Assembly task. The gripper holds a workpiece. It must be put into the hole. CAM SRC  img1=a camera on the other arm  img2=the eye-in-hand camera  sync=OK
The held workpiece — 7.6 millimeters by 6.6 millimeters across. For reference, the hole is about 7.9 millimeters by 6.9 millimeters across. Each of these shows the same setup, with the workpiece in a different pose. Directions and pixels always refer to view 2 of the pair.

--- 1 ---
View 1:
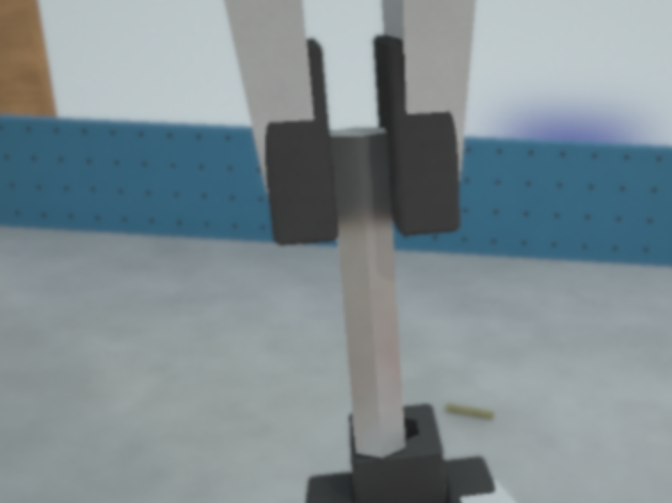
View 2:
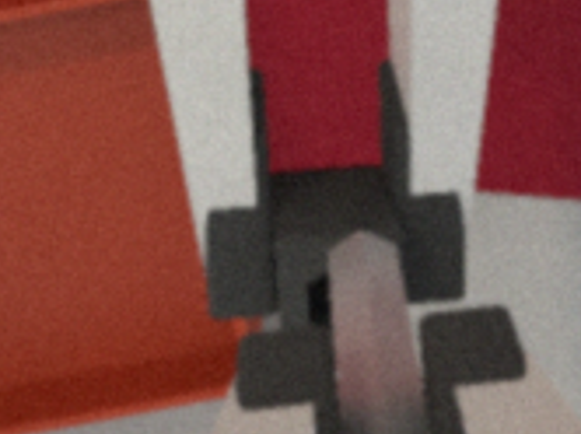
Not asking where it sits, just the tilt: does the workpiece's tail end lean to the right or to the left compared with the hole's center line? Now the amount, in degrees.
2° left
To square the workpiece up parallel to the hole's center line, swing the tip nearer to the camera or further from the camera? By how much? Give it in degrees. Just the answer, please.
1° further
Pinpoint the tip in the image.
(363, 266)
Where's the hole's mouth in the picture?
(342, 300)
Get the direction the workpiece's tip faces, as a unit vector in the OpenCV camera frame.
[-0.09, -0.24, 0.97]
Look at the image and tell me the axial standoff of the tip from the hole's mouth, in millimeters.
0.3

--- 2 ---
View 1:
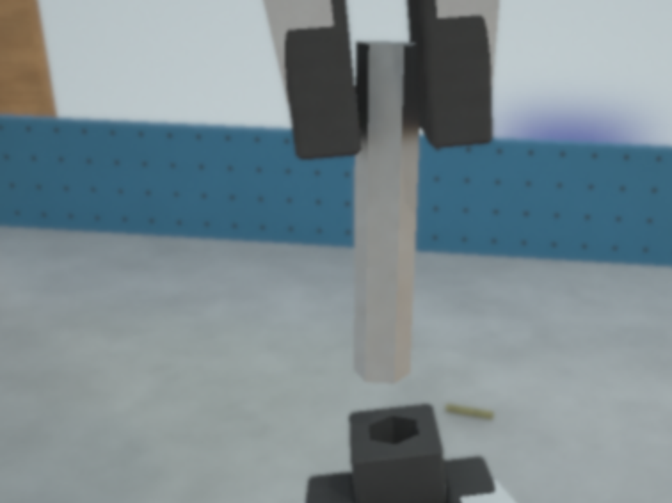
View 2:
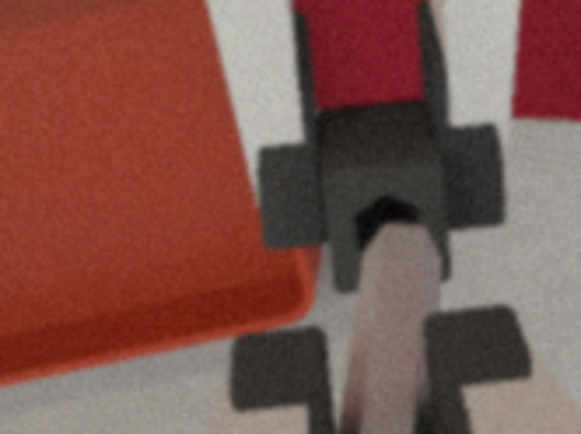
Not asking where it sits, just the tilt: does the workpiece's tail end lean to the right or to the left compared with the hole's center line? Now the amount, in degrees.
6° left
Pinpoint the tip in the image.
(402, 256)
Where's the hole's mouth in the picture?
(388, 229)
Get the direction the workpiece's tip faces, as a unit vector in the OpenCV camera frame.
[0.01, -0.27, 0.96]
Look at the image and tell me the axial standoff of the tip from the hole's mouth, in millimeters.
9.7

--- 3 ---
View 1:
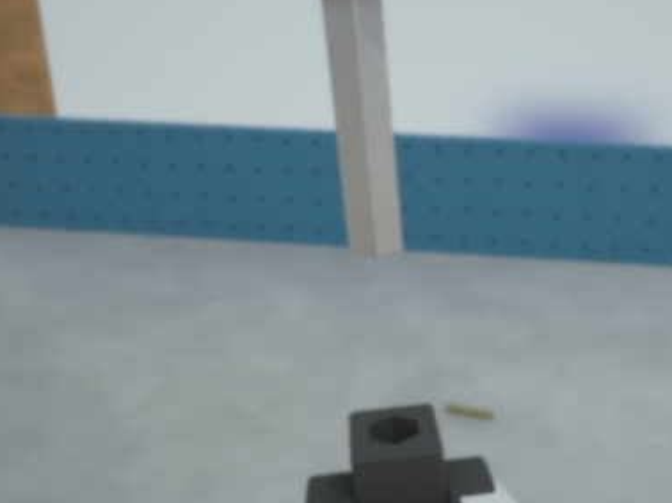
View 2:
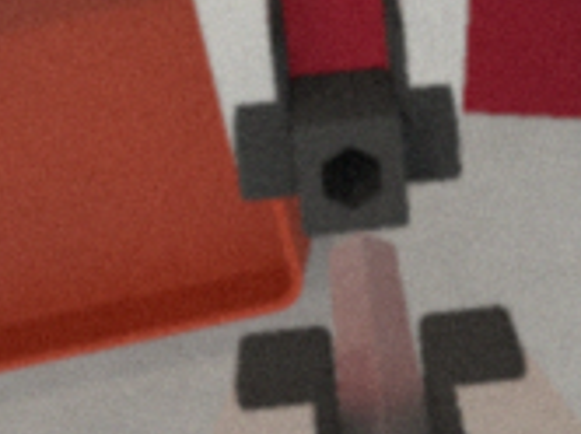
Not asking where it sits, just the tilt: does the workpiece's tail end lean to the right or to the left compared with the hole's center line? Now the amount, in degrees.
0°
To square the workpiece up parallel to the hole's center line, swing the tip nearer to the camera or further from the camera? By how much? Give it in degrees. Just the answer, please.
0°
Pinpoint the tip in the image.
(363, 266)
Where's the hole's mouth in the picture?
(351, 178)
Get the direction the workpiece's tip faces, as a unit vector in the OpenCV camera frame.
[-0.09, -0.24, 0.97]
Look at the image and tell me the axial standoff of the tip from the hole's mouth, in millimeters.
26.9

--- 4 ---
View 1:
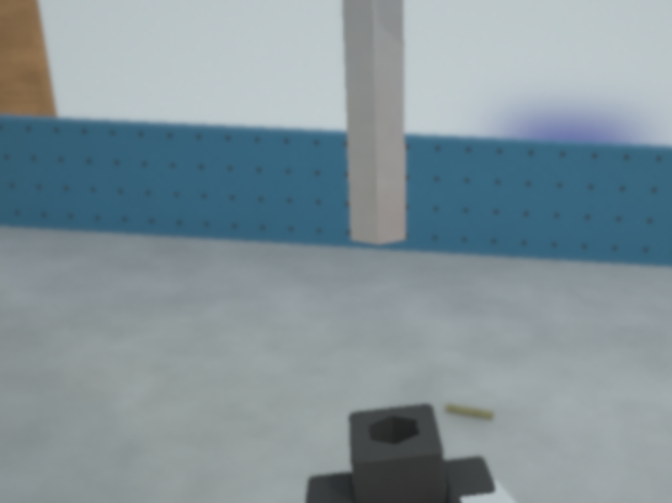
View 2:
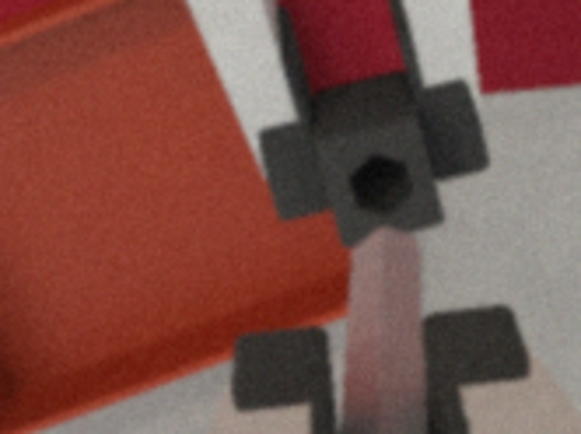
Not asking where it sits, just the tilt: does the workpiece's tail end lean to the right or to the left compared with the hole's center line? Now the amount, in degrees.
4° left
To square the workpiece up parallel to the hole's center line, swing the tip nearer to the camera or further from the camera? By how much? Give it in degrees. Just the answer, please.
0°
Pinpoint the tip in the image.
(389, 261)
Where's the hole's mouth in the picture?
(381, 185)
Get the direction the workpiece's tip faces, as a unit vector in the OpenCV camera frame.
[-0.03, -0.25, 0.97]
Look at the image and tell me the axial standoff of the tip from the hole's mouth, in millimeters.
29.2

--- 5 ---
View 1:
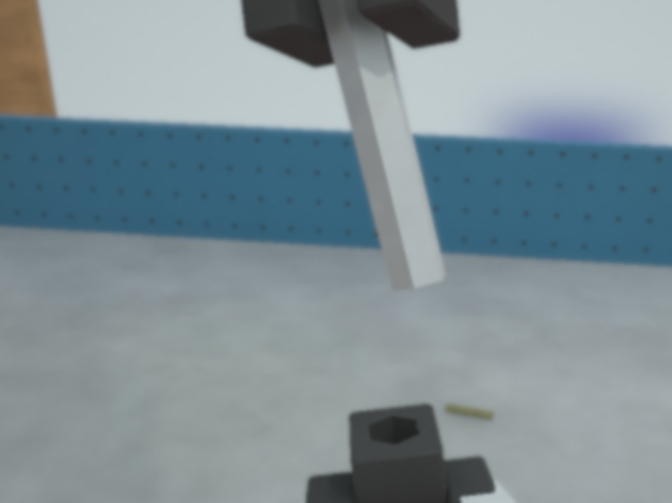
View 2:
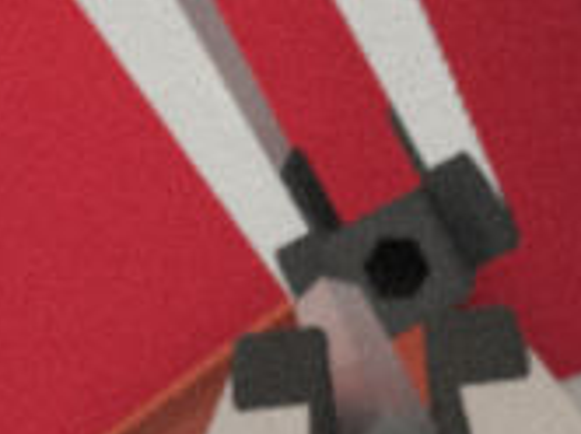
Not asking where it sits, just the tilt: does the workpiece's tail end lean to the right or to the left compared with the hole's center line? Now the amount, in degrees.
14° right
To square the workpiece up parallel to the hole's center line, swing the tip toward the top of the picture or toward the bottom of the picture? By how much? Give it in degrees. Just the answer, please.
8° down
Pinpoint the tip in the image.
(331, 313)
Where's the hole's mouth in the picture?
(396, 268)
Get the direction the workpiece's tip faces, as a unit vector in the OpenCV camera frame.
[-0.18, -0.09, 0.98]
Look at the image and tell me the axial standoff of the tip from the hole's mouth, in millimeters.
21.5

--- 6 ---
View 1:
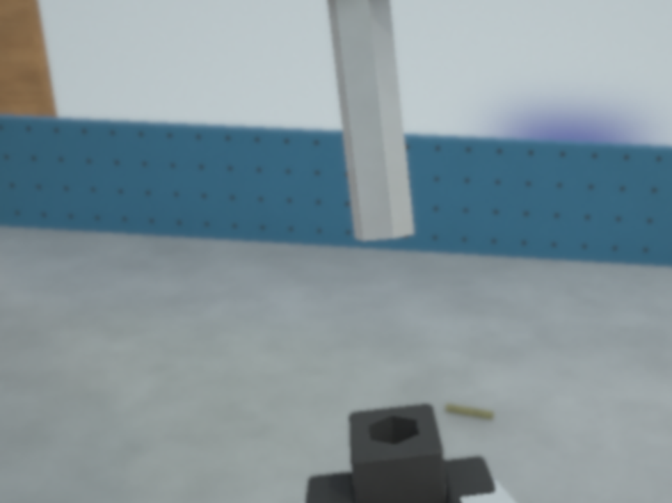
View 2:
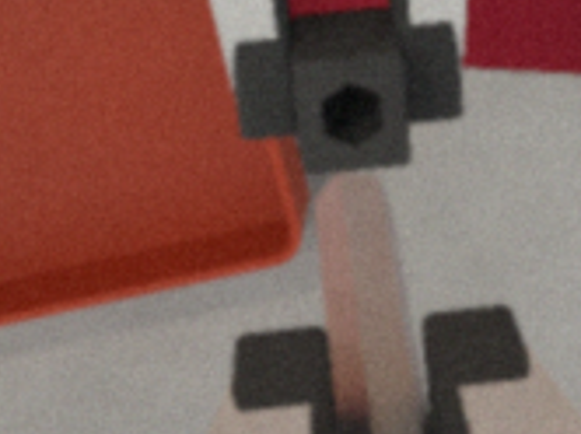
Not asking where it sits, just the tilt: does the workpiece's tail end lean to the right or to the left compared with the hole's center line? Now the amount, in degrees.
0°
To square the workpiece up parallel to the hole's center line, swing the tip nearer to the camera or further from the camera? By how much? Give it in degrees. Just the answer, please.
12° further
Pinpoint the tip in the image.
(353, 203)
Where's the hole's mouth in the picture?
(352, 115)
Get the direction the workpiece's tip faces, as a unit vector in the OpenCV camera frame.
[-0.12, -0.45, 0.89]
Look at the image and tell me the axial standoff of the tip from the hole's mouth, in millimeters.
28.3
